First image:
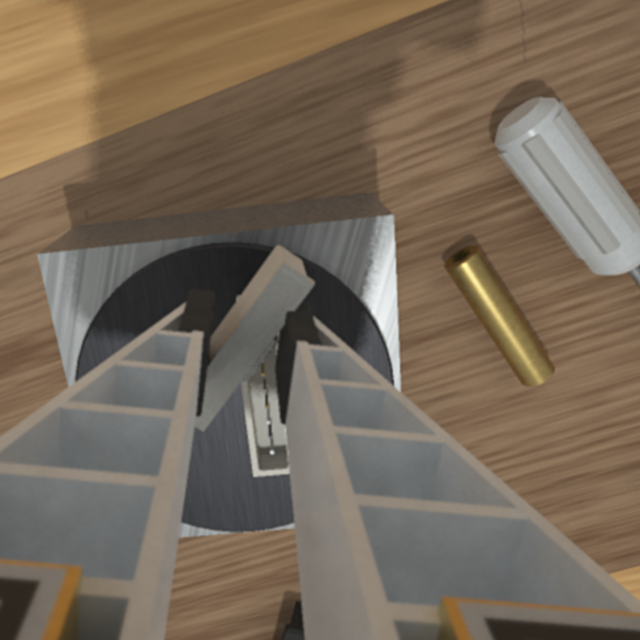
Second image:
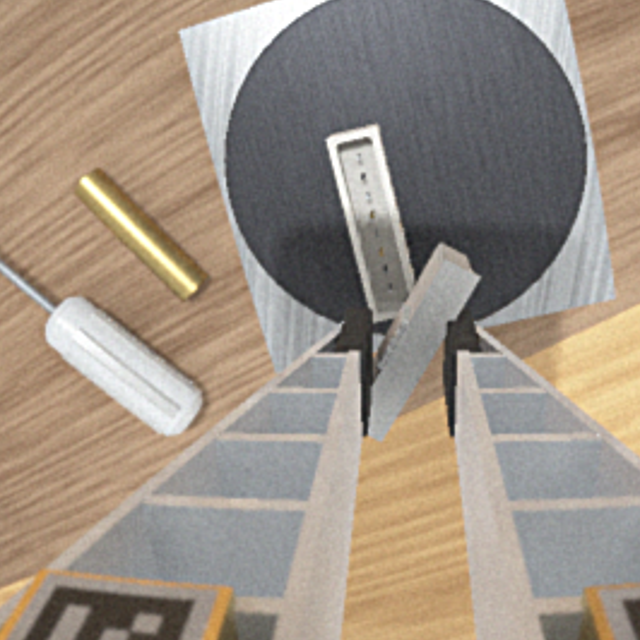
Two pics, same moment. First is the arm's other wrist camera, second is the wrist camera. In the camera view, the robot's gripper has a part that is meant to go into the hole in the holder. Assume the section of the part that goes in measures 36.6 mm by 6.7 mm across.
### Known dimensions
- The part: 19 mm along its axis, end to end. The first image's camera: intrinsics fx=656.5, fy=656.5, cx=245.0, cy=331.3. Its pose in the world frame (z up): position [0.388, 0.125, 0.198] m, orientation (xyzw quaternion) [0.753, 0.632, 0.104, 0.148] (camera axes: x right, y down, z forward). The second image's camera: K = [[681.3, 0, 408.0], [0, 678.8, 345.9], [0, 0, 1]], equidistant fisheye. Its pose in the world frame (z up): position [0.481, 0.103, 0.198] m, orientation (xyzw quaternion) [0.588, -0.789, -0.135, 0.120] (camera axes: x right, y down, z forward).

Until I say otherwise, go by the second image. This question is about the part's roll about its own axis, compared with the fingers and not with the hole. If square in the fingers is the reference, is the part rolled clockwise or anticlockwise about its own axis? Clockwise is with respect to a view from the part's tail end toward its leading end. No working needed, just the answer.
Clockwise

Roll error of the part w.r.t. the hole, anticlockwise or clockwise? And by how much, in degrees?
Clockwise, 41°

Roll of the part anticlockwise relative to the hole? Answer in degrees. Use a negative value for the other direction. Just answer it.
-41

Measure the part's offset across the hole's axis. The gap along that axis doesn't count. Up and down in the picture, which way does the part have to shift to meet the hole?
Up

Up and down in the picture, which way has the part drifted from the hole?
Down
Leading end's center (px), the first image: (242, 319)
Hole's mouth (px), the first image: (265, 401)
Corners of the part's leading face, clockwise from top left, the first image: (277, 243), (303, 261), (209, 388), (184, 373)
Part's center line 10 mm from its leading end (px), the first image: (241, 335)
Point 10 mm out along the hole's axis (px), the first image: (265, 422)
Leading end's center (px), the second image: (411, 323)
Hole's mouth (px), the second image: (374, 227)
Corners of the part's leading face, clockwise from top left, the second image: (439, 241), (468, 257), (385, 398), (358, 385)
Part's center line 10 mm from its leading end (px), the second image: (411, 339)
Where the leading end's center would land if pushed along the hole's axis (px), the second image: (411, 320)
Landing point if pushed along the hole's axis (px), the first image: (242, 316)

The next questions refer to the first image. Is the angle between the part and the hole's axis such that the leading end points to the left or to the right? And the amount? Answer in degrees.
Left, 2°
